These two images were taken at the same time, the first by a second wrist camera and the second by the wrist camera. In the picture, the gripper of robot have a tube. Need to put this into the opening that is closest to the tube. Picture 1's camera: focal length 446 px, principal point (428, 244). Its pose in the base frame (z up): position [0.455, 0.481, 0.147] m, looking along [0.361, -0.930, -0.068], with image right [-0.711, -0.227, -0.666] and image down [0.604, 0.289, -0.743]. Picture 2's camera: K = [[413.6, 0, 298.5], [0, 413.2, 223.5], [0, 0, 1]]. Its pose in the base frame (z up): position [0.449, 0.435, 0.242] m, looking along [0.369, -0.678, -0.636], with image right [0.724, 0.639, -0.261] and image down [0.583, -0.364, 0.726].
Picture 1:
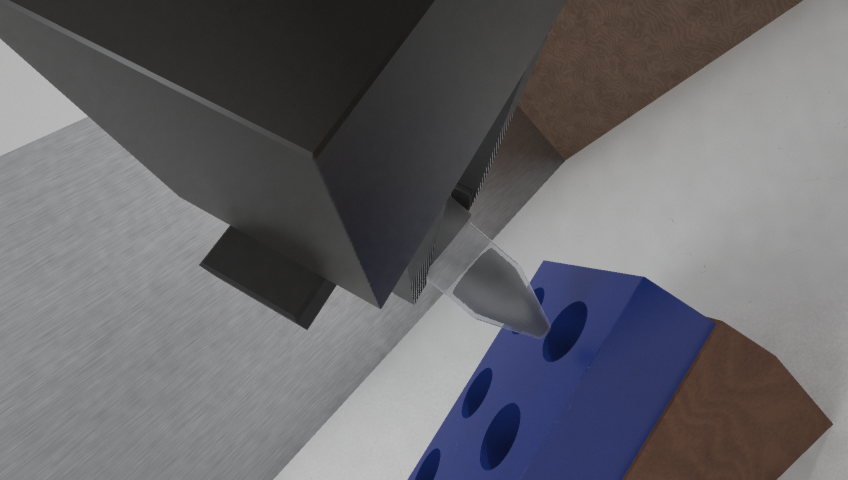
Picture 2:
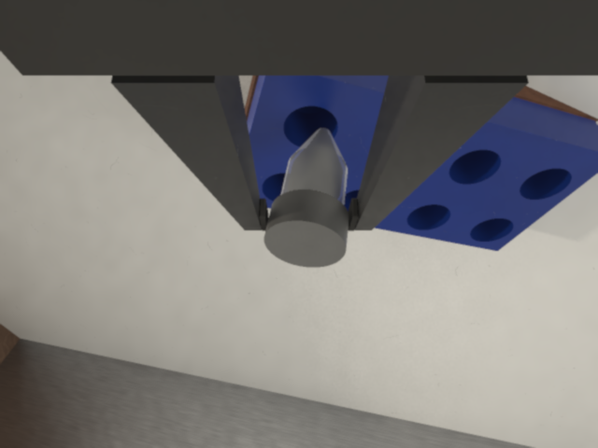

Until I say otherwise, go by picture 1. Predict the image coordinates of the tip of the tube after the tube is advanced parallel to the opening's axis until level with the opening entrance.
(563, 344)

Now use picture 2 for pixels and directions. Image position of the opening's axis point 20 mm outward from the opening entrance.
(311, 156)

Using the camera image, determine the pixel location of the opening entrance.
(310, 128)

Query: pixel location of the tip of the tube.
(323, 133)

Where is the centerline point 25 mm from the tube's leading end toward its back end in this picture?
(317, 171)

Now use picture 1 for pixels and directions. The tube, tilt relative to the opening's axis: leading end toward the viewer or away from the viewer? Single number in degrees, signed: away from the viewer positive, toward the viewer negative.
-3

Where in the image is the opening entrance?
(563, 331)

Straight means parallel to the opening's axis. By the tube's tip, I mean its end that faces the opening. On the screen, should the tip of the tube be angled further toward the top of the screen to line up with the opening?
Yes

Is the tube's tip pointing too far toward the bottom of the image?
Yes

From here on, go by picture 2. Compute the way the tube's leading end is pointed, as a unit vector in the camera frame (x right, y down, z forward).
[0.15, -0.80, 0.59]

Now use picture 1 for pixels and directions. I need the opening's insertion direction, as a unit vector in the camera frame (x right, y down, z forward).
[0.84, 0.53, 0.08]

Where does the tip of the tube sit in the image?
(544, 332)

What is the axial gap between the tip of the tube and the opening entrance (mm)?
9

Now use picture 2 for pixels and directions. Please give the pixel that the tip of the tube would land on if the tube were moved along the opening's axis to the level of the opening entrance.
(322, 121)

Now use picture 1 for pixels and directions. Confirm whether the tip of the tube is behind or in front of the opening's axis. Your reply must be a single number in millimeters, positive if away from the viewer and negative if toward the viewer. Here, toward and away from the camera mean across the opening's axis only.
-6
